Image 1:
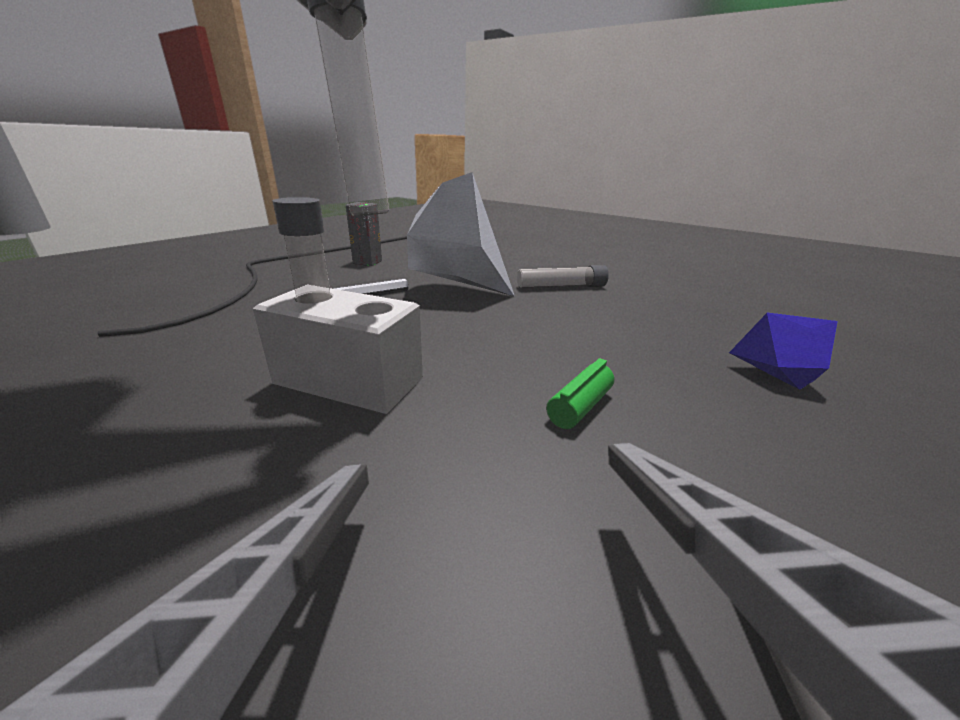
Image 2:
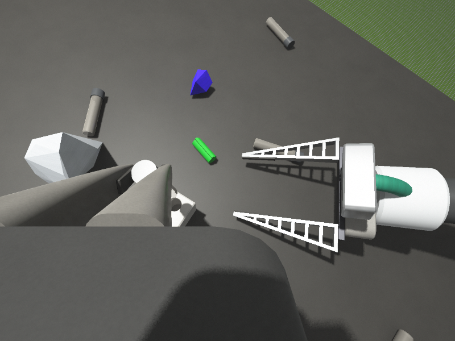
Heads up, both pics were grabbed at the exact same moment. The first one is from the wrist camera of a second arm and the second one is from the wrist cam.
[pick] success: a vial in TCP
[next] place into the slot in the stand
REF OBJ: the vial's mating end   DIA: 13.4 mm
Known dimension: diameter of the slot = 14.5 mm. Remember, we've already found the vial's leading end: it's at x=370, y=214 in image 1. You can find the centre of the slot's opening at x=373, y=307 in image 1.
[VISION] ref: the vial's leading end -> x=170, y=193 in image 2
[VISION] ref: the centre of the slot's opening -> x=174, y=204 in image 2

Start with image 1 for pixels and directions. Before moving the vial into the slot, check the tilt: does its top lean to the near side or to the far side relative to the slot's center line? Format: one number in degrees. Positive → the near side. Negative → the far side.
-6
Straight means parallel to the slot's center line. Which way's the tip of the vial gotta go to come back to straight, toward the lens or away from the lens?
Away
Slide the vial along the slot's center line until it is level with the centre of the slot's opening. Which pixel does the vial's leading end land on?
x=379, y=307
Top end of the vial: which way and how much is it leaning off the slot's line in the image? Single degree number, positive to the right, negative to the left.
-4°
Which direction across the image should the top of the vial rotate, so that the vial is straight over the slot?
Right
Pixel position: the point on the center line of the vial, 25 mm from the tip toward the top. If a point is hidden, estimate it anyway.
x=357, y=133
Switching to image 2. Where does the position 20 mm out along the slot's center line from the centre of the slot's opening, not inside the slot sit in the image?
x=172, y=199
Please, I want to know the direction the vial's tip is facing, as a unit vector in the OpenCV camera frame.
[0.00, 0.30, 0.95]
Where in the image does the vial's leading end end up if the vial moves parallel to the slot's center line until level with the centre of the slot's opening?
x=174, y=202
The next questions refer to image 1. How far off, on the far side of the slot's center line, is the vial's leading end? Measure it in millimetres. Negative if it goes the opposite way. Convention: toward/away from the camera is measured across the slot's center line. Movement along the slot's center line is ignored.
0.0
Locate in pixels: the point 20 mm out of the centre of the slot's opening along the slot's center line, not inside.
x=368, y=257
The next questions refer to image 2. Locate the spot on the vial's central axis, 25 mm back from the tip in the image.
x=162, y=187
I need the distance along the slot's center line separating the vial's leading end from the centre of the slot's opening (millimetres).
35.2 mm
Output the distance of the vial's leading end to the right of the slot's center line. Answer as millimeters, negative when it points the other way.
-0.2
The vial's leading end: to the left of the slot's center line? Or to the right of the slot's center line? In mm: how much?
Left, 0.2 mm
